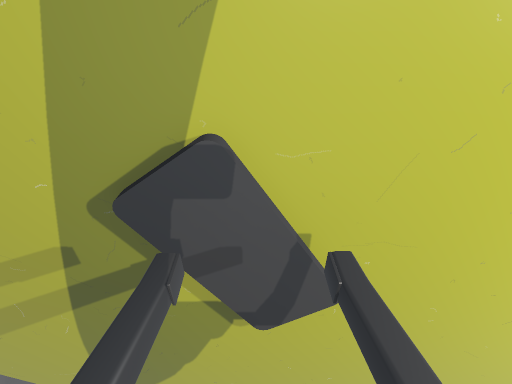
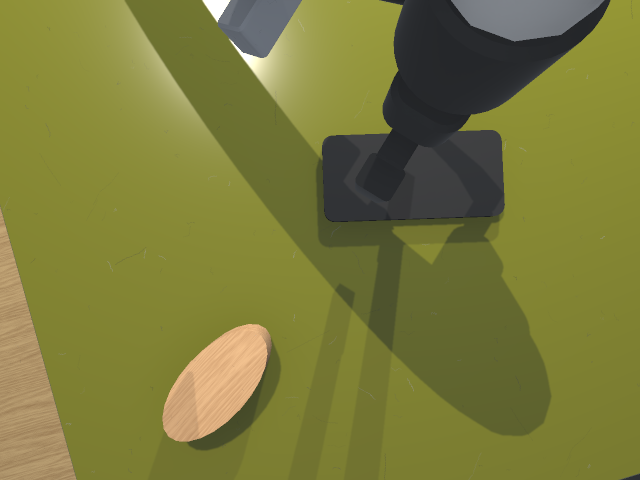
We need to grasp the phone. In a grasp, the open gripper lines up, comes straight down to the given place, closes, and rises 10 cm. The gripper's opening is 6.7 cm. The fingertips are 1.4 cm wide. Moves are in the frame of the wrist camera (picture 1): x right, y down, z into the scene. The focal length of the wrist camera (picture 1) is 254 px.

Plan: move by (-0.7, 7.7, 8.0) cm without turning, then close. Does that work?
No

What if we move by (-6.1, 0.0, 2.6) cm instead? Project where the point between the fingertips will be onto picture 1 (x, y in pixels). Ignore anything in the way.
(148, 249)

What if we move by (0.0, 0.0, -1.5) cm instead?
(254, 272)

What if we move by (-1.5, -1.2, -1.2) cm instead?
(217, 242)

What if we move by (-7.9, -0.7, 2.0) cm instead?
(108, 240)

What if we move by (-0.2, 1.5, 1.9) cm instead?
(250, 280)
